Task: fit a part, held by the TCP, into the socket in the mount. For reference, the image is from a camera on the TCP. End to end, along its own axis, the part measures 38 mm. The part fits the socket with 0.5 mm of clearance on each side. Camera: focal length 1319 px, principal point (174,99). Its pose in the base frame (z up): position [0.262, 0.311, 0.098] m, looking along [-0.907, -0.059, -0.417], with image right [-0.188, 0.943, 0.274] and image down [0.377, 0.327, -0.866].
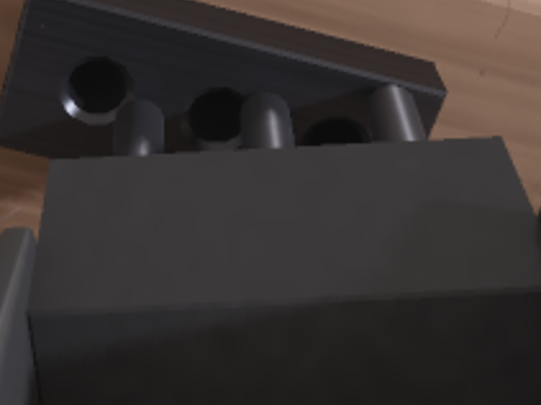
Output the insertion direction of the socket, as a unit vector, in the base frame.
[-0.98, -0.22, 0.00]
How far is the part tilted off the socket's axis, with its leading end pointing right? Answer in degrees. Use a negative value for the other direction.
2
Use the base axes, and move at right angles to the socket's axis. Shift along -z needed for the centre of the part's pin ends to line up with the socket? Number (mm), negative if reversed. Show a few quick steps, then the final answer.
Move right ≈ -4.5 mm, along [-0.20, 0.89, 0.42]
Move farther from the camera ≈ 0.2 mm, along [-0.09, 0.41, -0.91]
z: -4.5 × 0.42 + 0.2 × -0.91 = -2.1 mm
Final answer: 2.1
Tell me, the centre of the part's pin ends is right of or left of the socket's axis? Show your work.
Leading end at (264,114), socket at (217,120)
Gap along the axis ≈ 0.6 mm
Pushed straight in, it lands at (263,111)
Its miss has a component of 47.0 px right
Scale that way ≈ 10.4 px/mm
Offset = 47.0 / 10.4 = 4.5 mm
Final answer: Right
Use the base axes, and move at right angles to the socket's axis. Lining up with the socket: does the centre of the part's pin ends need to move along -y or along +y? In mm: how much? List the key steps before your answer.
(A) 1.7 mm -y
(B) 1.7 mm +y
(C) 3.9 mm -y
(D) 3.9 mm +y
Move right ≈ -4.5 mm, along [-0.20, 0.89, 0.42]
Move farther from the camera ≈ 0.2 mm, along [-0.09, 0.41, -0.91]
y: -4.5 × 0.89 + 0.2 × 0.41 = -3.9 mm
Final answer: C
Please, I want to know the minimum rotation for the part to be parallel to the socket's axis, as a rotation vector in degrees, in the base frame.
[1, -3, 0]
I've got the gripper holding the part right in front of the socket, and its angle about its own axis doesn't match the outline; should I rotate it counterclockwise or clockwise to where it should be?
Rotate it 19° clockwise.
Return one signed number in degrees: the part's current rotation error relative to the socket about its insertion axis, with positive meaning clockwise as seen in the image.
-19
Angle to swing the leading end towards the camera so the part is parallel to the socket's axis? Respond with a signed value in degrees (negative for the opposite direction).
-2
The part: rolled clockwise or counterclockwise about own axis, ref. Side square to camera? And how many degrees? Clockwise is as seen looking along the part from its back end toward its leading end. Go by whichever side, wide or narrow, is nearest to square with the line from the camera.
Clockwise, 4°
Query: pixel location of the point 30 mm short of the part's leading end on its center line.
(288,307)
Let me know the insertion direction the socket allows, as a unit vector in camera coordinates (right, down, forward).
[-0.02, -0.44, 0.90]
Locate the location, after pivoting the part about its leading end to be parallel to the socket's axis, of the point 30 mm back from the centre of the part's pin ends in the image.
(297,292)
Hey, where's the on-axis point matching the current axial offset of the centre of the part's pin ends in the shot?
(217,123)
